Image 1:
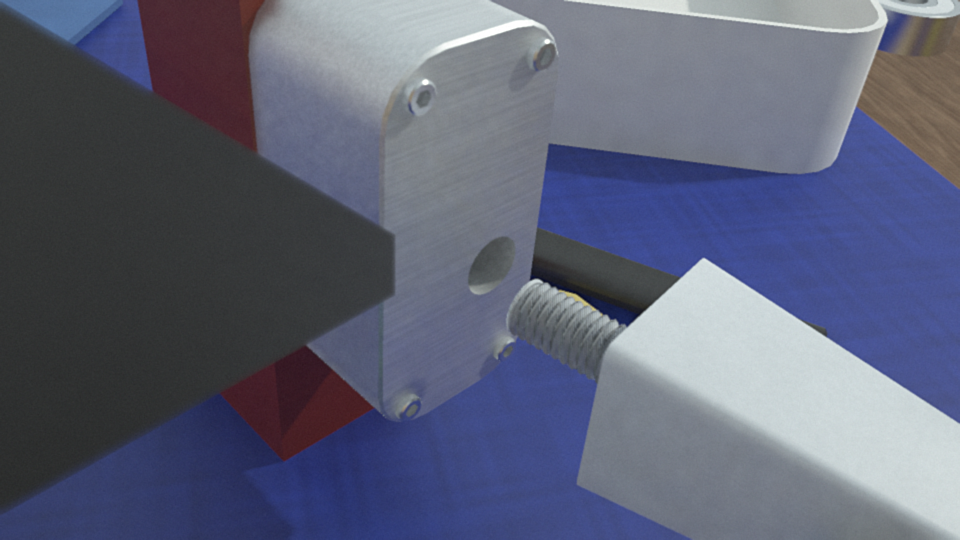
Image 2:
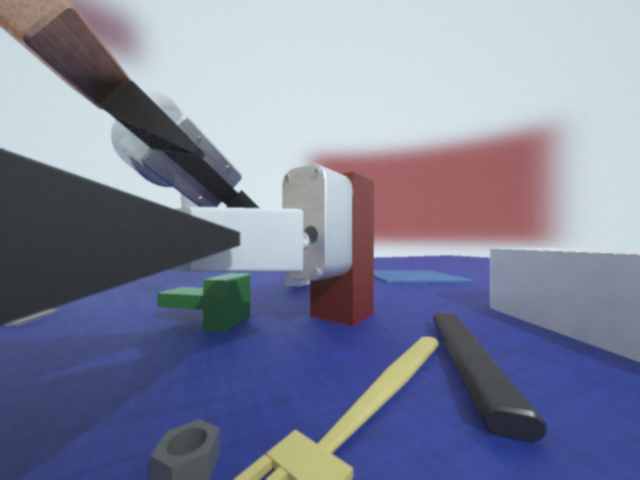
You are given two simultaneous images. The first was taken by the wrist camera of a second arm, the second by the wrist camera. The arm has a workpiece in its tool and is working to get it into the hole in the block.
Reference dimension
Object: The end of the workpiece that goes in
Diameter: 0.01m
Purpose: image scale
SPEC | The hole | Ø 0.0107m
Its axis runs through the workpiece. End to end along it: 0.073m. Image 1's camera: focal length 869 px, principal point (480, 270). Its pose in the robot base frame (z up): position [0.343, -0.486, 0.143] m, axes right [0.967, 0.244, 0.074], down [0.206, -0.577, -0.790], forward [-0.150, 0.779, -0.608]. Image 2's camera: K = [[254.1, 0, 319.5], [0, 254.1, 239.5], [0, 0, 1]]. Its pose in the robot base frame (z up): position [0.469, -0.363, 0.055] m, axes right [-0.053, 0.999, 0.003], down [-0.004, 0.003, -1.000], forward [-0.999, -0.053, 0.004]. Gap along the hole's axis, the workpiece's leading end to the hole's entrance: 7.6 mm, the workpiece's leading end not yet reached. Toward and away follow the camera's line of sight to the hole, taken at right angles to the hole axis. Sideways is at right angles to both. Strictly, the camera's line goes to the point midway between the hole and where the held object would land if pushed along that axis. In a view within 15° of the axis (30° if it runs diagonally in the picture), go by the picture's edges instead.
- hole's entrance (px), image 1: (492, 265)
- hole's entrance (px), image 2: (310, 234)
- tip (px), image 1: (523, 305)
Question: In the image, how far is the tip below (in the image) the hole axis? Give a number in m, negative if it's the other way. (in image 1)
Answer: 0.0024
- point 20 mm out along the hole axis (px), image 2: (286, 234)
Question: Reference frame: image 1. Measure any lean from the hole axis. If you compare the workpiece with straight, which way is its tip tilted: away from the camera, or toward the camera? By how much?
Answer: Toward the camera, 5 degrees
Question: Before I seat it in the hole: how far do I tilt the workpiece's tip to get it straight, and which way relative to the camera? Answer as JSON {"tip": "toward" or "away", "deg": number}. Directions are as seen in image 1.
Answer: {"tip": "away", "deg": 5}
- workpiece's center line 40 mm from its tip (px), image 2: (249, 240)
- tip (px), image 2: (302, 241)
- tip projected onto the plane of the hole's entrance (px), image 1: (490, 282)
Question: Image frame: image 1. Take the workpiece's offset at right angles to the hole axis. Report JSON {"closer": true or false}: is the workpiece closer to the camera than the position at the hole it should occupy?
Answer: {"closer": false}
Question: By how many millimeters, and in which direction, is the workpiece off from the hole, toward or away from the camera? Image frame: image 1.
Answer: 2.6 mm away from the camera
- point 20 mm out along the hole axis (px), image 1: (585, 329)
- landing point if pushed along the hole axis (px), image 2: (310, 241)
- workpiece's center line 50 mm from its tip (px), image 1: (824, 473)
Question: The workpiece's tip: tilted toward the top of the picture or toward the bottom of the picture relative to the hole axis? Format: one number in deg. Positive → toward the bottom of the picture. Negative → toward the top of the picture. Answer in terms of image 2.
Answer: 0
